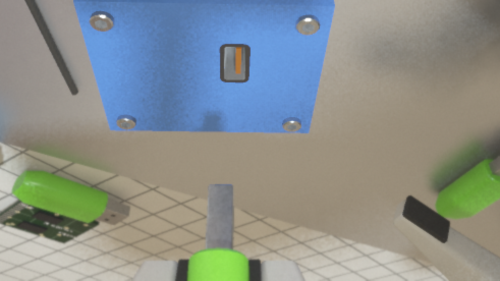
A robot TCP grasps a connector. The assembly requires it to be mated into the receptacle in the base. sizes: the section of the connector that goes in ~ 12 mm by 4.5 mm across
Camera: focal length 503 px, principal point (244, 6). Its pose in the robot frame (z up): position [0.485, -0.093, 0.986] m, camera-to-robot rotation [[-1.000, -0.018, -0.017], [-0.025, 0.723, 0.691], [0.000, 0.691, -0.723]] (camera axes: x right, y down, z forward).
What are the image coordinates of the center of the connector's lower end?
(221, 199)
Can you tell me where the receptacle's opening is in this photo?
(234, 64)
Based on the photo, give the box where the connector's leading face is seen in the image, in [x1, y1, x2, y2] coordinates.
[208, 183, 234, 213]
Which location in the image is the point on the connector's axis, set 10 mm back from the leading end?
(220, 254)
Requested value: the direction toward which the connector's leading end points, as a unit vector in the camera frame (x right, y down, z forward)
[0.00, -0.68, 0.73]
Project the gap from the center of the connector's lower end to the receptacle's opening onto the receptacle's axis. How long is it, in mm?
37 mm
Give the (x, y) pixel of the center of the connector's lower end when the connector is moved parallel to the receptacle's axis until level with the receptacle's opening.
(226, 50)
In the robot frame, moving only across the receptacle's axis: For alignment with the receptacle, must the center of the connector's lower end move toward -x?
yes
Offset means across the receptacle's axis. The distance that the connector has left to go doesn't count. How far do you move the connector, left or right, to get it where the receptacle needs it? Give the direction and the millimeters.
2 mm right
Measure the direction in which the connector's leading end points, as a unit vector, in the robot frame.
[0.00, 0.02, -1.00]
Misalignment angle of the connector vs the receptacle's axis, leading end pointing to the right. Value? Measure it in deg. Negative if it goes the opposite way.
0.0
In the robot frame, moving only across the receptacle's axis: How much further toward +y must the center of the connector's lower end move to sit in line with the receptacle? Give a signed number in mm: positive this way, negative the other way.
5
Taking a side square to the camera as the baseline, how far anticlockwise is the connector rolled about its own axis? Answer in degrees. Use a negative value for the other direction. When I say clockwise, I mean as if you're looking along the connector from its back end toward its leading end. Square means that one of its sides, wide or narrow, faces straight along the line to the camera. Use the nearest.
2.6
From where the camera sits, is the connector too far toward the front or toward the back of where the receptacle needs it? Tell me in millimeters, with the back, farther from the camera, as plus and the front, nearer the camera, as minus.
-5 mm
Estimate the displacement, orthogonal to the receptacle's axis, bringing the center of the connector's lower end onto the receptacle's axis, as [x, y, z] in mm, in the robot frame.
[-2.0, 5.0, 0.0]
